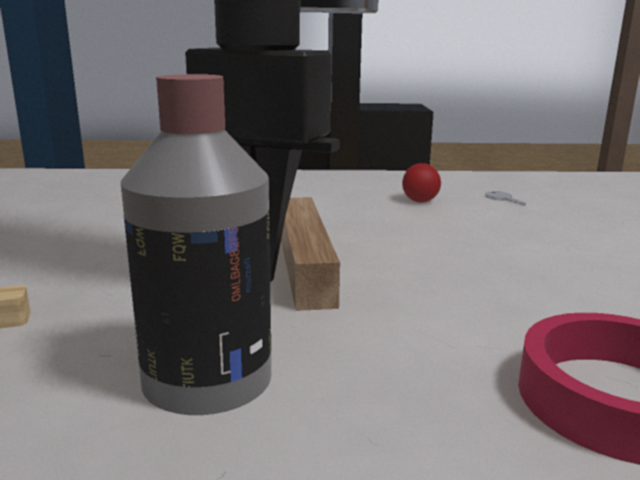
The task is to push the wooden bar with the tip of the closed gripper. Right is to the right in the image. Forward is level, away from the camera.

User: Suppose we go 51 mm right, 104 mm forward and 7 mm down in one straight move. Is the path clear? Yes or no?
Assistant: No
